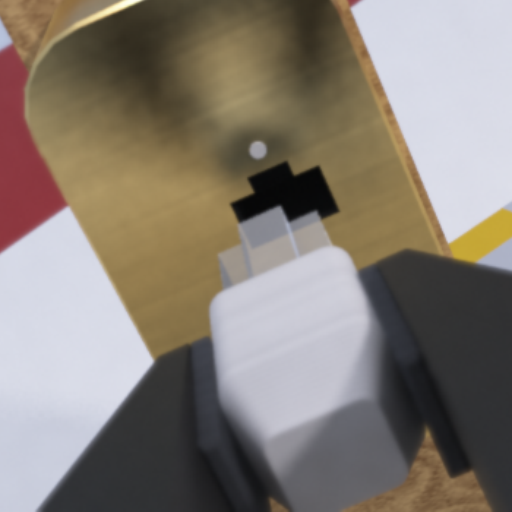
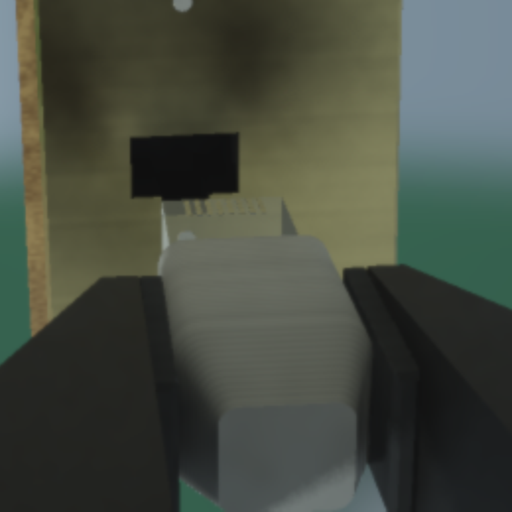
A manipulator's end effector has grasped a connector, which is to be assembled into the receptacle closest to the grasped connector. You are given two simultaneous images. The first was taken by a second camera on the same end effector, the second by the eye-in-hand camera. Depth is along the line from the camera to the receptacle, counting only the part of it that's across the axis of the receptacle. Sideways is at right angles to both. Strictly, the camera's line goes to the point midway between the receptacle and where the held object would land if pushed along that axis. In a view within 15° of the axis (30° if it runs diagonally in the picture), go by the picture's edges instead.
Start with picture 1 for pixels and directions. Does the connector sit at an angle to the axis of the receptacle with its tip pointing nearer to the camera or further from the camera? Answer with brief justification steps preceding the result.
Tip at (278, 257)
30 mm back along its center line: (322, 411)
If it were straight, that would be at (320, 431)
The difference has a component of 18.7 px nearer to the camera
At about 10.43 px/mm, that's 18.7 / 10.43 = 1.8 mm
Its rear end leans asin(1.8 / 30) = 3° that way, so its tip points further from the camera
Answer: Further

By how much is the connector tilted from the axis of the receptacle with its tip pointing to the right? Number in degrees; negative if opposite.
-1

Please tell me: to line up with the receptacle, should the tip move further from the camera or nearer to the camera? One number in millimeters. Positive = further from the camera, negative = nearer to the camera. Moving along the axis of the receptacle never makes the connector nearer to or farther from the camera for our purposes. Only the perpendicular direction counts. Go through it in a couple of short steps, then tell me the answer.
Picture 1: tip at (278, 257), receptacle at (285, 207)
Picture 2: tip at (221, 229), receptacle at (185, 165)
Let g be the gap along the axis, d the offset away from picture 1's camera, and s the offset to the right in picture 1
s ≈ -2.1 mm
In picture 1 it looks 5.0 mm out along the axis: 0.44 g + 0.9 d + 0.02 s = 5.0
In picture 2 it looks 7.0 mm out along the axis: 0.33 g - 0.83 d - 0.45 s = 7.0
Solving: g = 14.5 mm, d = -1.5 mm
Answer: 1.5

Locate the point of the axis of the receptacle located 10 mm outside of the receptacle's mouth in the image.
(295, 244)

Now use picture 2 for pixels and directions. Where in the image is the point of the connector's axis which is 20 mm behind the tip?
(251, 333)

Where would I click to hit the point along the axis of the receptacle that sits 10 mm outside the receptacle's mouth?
(196, 195)

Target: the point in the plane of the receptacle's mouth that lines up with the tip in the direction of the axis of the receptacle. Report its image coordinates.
(202, 181)

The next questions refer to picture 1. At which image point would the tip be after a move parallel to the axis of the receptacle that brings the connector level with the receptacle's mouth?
(265, 200)
